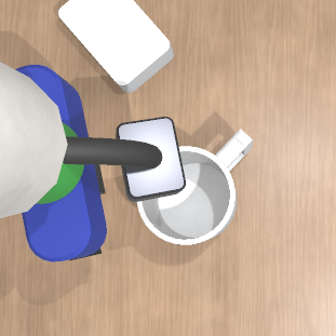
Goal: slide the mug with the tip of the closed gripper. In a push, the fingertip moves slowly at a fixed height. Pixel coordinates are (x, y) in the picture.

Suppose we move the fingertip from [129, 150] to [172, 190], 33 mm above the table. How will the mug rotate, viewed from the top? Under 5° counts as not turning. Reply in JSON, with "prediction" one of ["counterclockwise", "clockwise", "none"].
{"prediction": "counterclockwise"}
